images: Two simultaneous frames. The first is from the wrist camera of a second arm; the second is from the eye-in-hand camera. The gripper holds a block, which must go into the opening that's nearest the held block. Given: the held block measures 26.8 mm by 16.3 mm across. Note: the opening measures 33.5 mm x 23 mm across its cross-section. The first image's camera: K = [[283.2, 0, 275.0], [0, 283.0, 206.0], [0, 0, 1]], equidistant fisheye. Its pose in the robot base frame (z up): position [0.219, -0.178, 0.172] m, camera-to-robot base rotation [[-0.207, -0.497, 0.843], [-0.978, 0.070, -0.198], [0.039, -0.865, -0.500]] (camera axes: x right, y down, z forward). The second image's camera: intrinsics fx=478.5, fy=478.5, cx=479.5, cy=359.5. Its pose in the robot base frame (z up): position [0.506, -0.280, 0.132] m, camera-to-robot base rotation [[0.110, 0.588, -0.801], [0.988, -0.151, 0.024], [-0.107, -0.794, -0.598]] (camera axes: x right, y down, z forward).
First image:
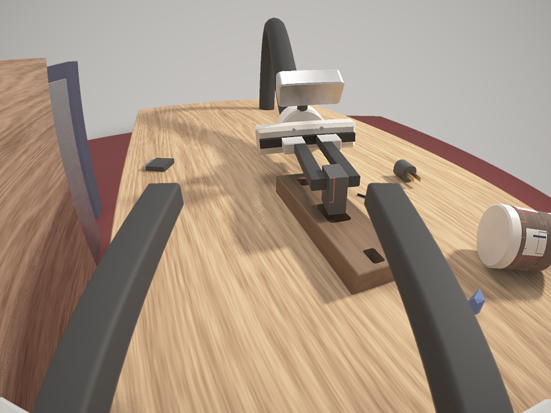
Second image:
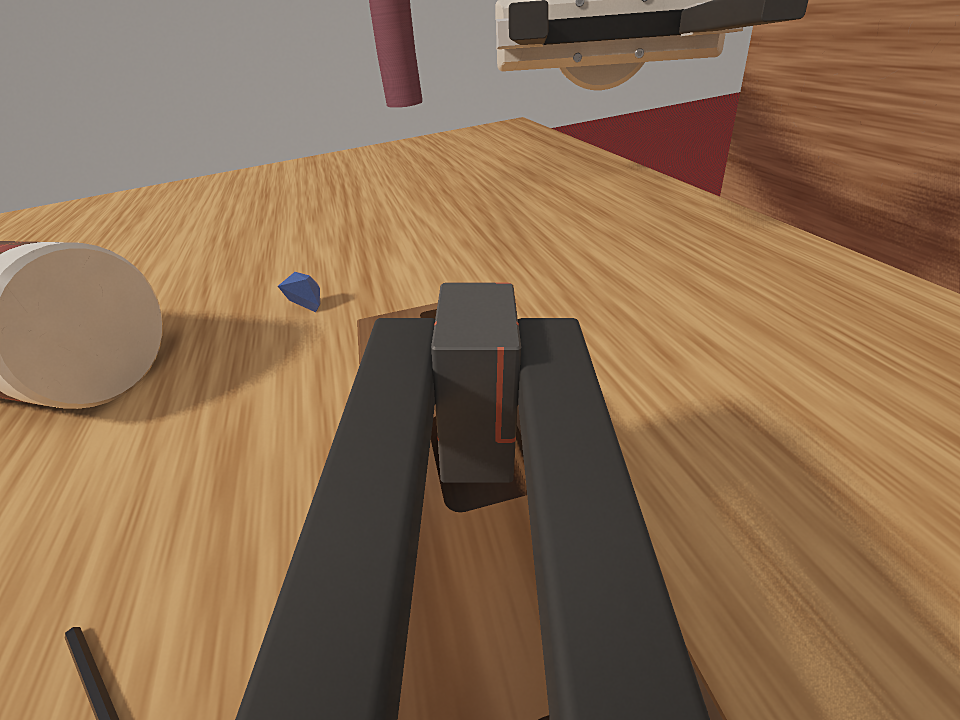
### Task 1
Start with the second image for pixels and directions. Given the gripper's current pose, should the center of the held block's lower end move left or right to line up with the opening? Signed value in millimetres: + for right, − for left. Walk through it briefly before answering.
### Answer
Leading end at (477, 440), opening at (479, 450)
Gap along the axis ≈ 5.1 mm
Pushed straight in, it lands at (479, 454)
Its miss has a component of 1.0 px left
Scale that way ≈ 3.96 px/mm
Offset = 1.0 / 3.96 = 0.3 mm
So: +0.3

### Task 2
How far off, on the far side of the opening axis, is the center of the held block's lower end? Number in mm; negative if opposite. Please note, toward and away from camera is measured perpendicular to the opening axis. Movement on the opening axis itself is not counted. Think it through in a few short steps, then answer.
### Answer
The second image: leading end at (477, 440), opening at (479, 450)
The first image: leading end at (333, 206), opening at (332, 212)
Let g be the gap along the axis, d the offset away from the second image's camera, and s the offset to the right in the second image
s ≈ -0.3 mm
In the second image it looks 2.4 mm out along the axis: 0.68 g + 0.73 d = 2.4
In the first image it looks 5.1 mm out along the axis: 0.87 g - 0.44 d - 0.23 s = 5.1
Solving: g = 5.1 mm, d = -1.4 mm
So: -1.4

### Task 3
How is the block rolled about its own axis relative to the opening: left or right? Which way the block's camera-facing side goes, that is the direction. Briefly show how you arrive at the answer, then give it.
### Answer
Across its leading end, its midline runs from (445, 440) to (508, 440)
Matched to the opening, that would run from (446, 446) to (507, 435)
So it's rolled about 13° left
So: left

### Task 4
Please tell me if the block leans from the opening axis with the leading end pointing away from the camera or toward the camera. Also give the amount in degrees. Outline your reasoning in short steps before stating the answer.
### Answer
If it were straight, the block would be seen about 44° from end-on
It's seen about 45° from end-on
Its back end leans 45 - 44 = 1° away from the camera, so its leading end points toward the camera
So: toward, 1°

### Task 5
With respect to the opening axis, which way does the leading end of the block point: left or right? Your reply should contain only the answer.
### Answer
left
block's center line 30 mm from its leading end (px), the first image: (334, 177)
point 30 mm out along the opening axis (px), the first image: (337, 182)
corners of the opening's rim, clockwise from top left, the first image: (313, 204), (334, 201), (352, 219), (330, 223)
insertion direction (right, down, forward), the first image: [-0.04, 0.86, 0.50]
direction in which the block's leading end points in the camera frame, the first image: [0.06, 0.84, 0.54]
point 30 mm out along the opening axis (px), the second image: (464, 355)
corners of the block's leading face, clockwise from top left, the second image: (448, 406), (506, 406), (511, 482), (442, 482)
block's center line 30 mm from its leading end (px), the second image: (476, 337)
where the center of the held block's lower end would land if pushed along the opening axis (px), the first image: (332, 211)
